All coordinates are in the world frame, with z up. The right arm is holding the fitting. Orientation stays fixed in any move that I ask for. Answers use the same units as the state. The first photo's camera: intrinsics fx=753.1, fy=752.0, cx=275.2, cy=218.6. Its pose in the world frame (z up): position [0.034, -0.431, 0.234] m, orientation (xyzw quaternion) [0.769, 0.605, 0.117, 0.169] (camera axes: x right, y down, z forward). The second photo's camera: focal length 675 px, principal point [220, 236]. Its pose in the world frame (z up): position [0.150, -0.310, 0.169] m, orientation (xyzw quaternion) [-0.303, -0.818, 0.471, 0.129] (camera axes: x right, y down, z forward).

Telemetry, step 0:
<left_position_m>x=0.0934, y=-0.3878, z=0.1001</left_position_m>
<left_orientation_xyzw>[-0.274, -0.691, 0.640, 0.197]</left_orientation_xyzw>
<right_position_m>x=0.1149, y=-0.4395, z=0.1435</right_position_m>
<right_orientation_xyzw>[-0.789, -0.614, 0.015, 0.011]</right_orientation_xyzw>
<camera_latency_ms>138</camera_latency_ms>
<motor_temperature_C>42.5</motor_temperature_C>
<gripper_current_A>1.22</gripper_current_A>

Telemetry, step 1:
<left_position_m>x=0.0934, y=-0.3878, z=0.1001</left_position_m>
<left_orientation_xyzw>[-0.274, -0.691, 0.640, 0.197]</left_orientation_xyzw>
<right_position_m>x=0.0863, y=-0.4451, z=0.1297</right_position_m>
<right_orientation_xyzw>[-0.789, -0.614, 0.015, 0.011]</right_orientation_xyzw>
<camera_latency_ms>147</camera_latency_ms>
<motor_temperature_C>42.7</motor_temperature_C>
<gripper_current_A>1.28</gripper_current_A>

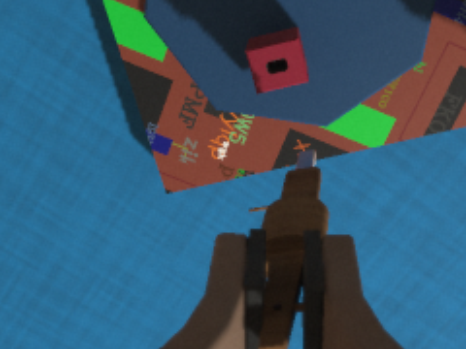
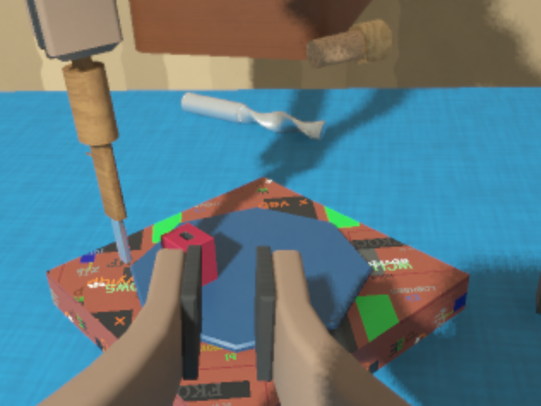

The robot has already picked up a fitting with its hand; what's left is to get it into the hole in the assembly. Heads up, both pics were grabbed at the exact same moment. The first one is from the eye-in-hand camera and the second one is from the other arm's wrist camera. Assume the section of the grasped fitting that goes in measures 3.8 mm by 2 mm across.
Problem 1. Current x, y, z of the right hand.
x=0.0863, y=-0.4451, z=0.1297
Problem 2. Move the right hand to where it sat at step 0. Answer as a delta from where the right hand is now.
x=0.0286, y=0.0056, z=0.0138
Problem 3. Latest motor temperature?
42.7 C
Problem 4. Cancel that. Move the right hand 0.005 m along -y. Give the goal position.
x=0.0863, y=-0.4501, z=0.1297
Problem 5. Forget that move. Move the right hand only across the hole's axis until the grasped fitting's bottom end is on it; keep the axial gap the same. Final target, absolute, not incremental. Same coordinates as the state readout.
x=0.0664, y=-0.4471, z=0.1297
